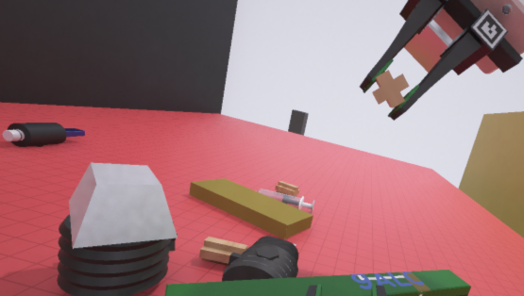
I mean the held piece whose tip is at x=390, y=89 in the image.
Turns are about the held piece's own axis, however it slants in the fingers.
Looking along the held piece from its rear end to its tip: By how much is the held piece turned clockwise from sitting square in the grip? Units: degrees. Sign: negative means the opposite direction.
-17

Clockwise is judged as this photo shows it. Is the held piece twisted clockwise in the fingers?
yes

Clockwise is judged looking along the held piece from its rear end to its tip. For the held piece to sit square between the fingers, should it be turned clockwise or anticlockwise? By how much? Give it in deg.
17° clockwise
